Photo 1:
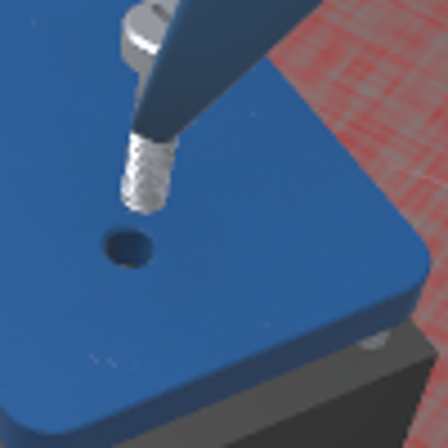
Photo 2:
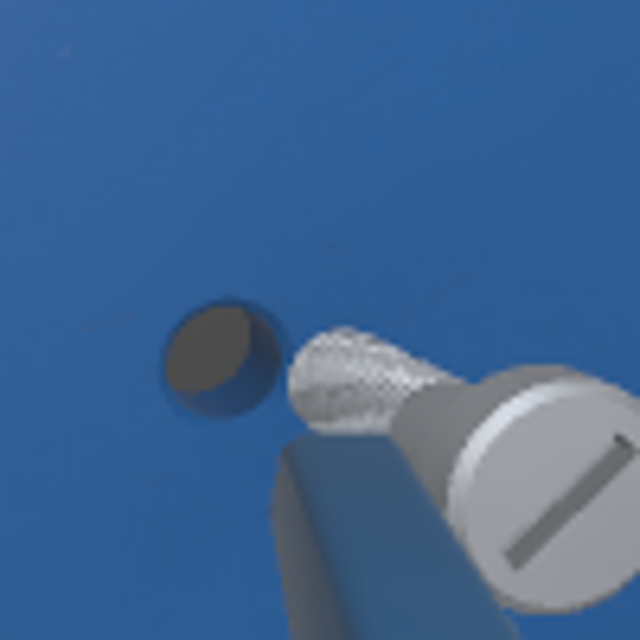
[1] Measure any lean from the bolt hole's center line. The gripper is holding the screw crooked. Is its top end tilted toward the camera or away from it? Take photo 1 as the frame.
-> away
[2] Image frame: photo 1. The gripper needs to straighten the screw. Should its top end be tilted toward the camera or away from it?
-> toward
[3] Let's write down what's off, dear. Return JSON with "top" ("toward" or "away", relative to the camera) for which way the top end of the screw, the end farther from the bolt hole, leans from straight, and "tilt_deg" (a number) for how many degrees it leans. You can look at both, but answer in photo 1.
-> {"top": "away", "tilt_deg": 6.7}
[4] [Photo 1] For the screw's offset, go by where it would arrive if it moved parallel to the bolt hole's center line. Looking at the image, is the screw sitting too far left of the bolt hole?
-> No
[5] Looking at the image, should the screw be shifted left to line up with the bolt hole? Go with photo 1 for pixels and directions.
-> Yes
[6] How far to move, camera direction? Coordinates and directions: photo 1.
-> 5.3 mm toward the camera.
